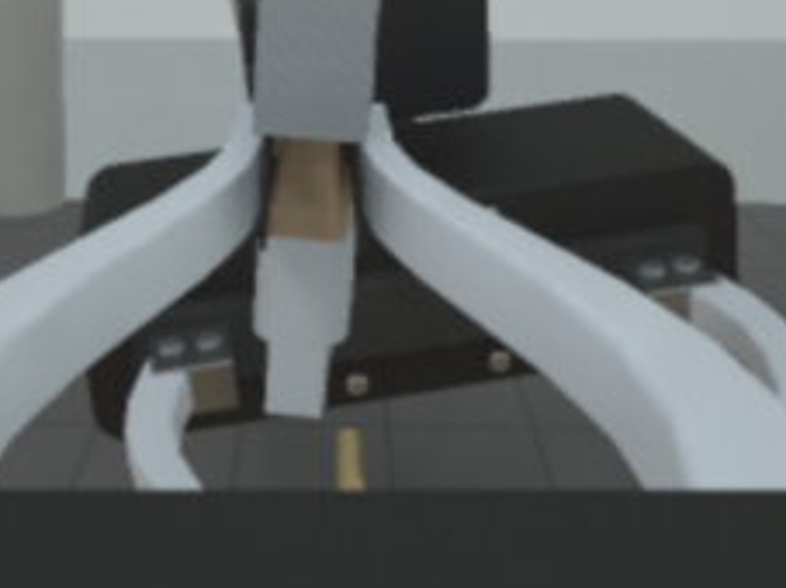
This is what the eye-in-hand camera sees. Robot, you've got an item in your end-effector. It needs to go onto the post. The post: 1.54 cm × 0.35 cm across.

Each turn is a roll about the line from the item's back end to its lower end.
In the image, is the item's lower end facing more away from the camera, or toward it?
away
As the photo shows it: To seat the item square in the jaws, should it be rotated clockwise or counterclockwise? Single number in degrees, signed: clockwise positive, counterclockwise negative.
-5
